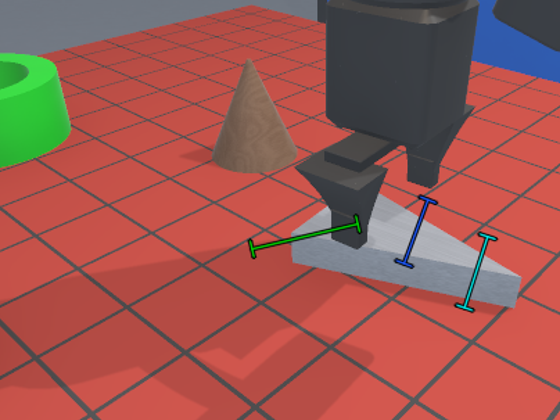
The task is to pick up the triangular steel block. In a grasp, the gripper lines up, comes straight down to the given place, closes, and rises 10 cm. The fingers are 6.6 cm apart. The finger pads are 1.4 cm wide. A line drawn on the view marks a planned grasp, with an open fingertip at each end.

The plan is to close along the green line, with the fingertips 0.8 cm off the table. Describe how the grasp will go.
A finger hits the triangular steel block on the way in.
